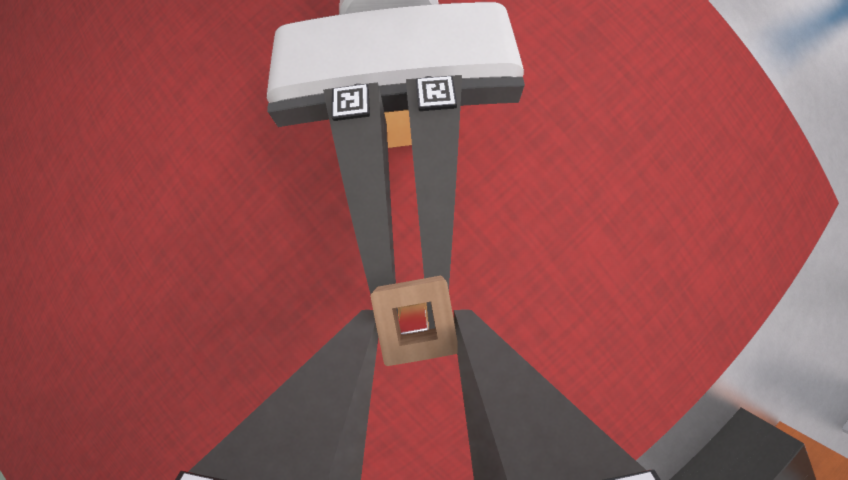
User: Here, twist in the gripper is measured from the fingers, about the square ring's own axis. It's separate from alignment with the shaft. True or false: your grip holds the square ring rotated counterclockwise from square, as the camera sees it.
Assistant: True
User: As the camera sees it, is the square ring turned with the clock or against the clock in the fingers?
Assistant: against
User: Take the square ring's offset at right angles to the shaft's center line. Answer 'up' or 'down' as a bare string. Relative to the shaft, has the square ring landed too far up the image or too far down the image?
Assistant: up
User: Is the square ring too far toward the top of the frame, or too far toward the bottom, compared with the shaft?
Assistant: Too far toward the top
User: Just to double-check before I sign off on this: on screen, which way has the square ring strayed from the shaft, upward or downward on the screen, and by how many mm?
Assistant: Upward, 13.4 mm
